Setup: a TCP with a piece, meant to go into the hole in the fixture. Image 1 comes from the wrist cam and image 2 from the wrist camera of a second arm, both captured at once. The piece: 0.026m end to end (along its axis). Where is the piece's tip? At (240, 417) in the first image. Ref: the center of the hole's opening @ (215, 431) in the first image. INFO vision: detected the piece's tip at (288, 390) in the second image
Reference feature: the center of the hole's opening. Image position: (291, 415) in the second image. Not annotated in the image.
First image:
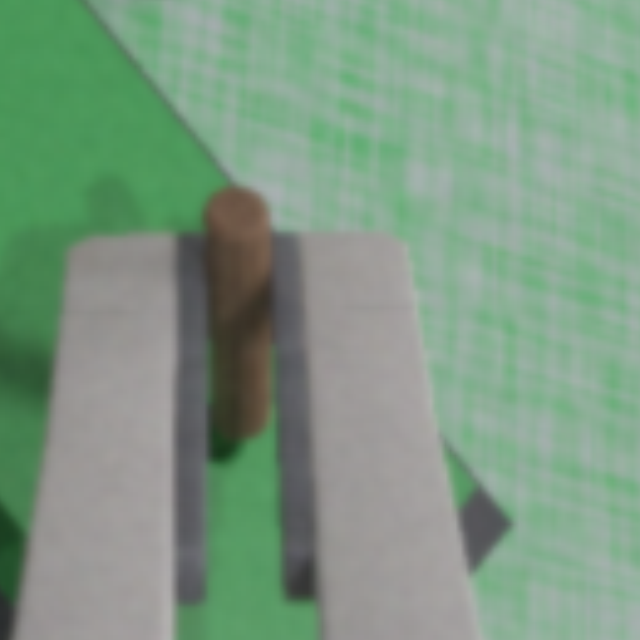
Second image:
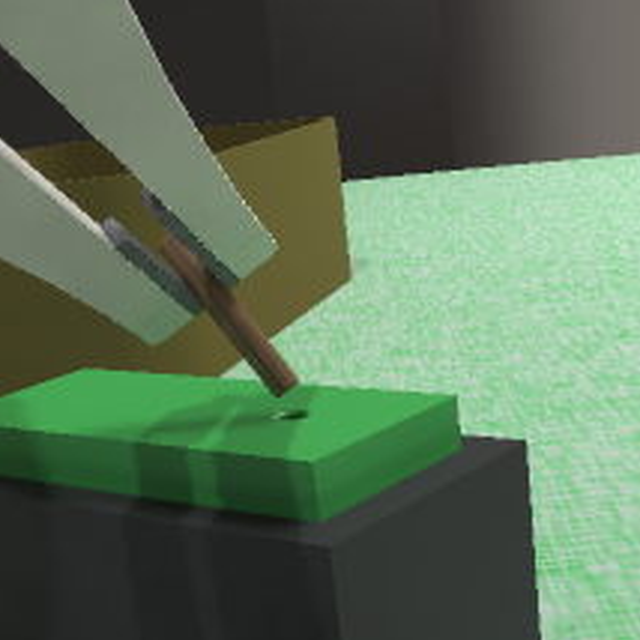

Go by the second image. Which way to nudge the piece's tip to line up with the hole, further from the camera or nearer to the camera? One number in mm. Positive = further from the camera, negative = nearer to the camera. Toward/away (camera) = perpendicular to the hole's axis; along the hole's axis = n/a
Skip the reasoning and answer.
0
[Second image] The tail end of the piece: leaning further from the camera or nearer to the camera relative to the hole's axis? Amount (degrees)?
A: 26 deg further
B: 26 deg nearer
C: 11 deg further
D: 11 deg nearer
C
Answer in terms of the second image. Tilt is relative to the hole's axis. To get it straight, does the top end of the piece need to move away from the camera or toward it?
Toward
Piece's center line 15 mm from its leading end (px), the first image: (238, 306)
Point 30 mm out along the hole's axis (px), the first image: (463, 301)
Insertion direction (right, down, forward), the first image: [-0.49, 0.40, 0.78]
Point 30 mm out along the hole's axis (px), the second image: (266, 195)
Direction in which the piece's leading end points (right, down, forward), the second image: [0.61, 0.78, 0.10]
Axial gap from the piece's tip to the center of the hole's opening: 4 mm
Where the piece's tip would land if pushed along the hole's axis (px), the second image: (291, 415)
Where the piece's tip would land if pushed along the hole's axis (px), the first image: (215, 431)
